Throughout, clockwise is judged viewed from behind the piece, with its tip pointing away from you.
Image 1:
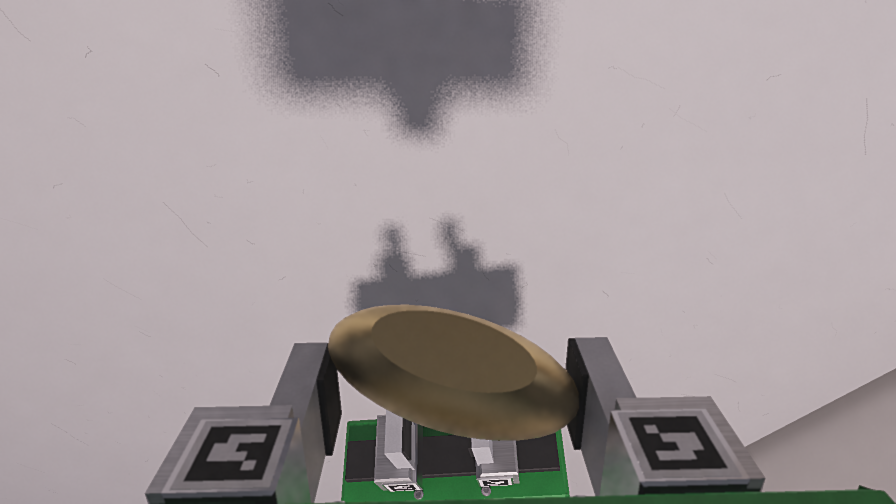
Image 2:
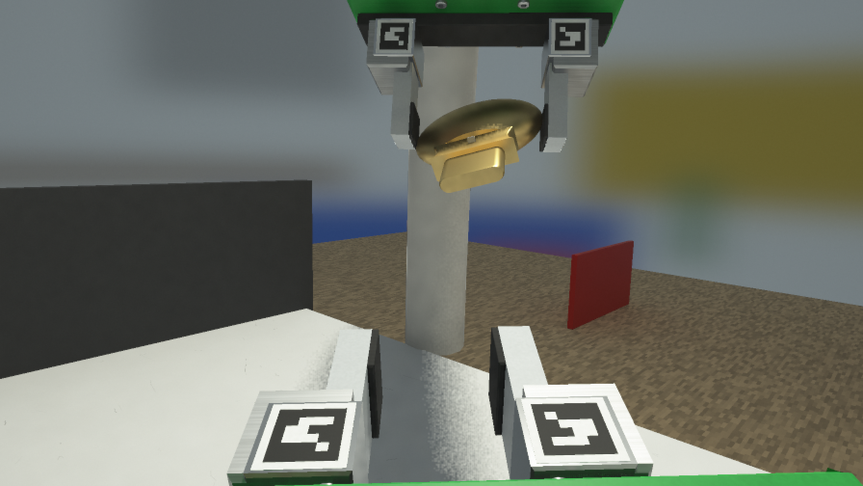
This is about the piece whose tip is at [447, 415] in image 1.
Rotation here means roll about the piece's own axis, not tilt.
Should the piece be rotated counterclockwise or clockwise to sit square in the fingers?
counterclockwise
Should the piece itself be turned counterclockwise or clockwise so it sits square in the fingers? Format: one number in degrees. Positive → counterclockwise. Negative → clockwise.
17
